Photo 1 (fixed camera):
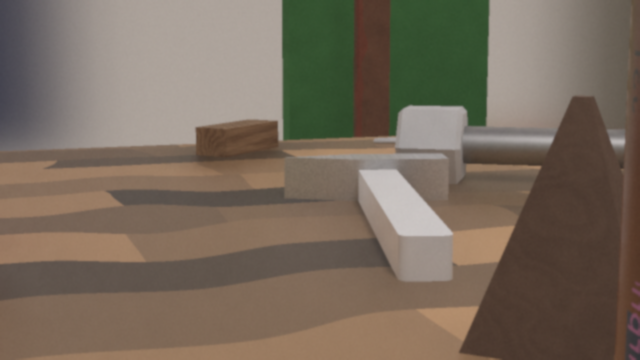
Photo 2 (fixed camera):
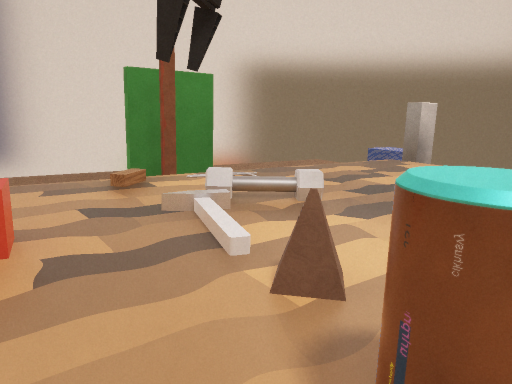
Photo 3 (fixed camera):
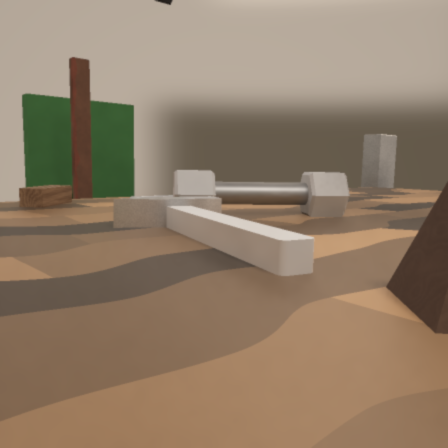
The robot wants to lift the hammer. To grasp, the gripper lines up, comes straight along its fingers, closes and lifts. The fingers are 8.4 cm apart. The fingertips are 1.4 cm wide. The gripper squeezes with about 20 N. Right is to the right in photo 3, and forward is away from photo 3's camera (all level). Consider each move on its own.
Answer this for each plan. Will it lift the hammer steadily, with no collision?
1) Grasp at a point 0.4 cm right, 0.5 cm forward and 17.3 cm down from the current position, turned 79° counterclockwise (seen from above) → No.
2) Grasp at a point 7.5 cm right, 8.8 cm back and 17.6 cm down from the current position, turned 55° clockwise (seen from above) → No.
